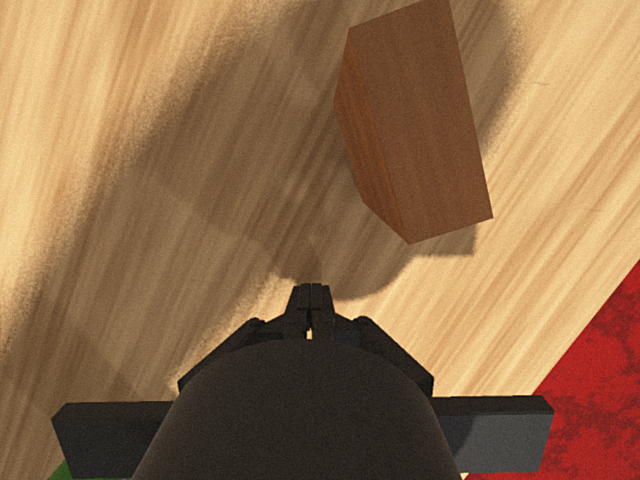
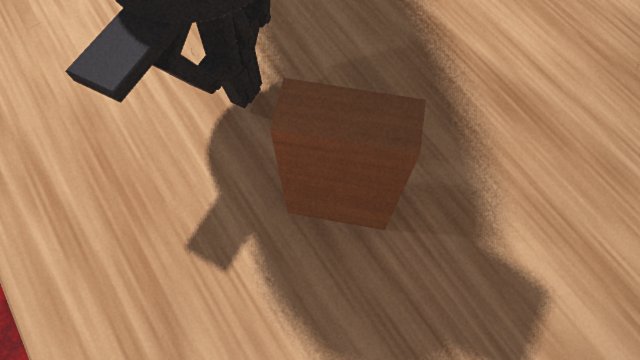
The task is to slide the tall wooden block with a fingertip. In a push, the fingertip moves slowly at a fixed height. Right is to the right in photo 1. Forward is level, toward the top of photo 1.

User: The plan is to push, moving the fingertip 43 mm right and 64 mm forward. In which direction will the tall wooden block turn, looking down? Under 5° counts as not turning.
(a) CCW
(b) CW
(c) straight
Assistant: a

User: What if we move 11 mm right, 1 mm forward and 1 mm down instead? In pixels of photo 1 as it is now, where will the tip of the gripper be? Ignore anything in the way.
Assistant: (333, 292)
